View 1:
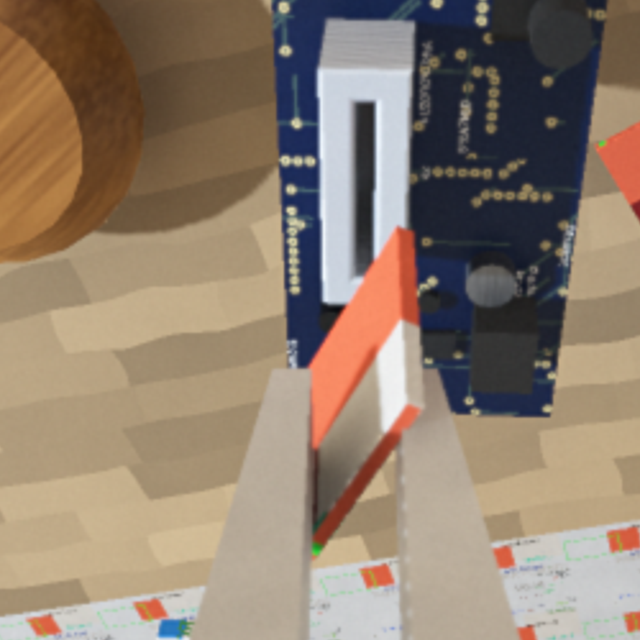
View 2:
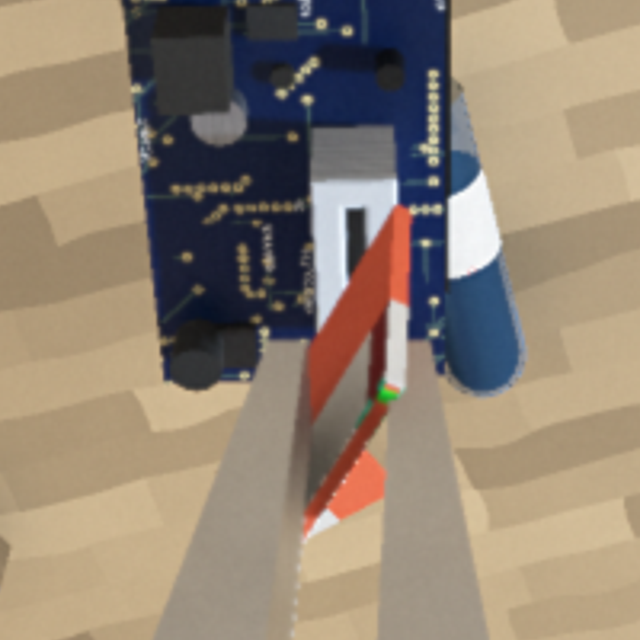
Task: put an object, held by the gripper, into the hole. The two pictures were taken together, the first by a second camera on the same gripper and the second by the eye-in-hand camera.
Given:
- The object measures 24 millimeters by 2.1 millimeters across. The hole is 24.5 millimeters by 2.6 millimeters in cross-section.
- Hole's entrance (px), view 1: (364, 196)
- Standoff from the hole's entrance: 10.2 mm

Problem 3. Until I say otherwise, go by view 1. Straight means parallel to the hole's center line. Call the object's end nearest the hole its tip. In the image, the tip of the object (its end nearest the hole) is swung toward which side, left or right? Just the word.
left
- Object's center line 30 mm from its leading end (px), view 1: (357, 472)

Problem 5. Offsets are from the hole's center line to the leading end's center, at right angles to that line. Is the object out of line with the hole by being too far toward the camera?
No
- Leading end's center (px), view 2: (358, 280)
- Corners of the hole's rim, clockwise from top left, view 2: (343, 210), (364, 209), (369, 365), (349, 366)
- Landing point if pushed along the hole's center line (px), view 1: (361, 257)
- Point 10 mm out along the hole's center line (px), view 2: (357, 338)

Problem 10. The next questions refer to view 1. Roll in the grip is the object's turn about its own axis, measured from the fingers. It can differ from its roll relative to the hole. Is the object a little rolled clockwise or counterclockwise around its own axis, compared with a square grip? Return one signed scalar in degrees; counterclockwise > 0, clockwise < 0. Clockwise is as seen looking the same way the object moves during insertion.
-27

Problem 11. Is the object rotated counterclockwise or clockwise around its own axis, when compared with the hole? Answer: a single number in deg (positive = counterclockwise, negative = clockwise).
-27
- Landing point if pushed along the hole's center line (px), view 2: (357, 233)
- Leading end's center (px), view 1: (357, 304)
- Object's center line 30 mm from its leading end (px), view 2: (344, 452)
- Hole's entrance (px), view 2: (356, 290)
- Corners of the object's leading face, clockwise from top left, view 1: (396, 224), (412, 231), (321, 377), (306, 371)

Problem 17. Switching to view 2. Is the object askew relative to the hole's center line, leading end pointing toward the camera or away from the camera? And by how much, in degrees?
Toward, 1°
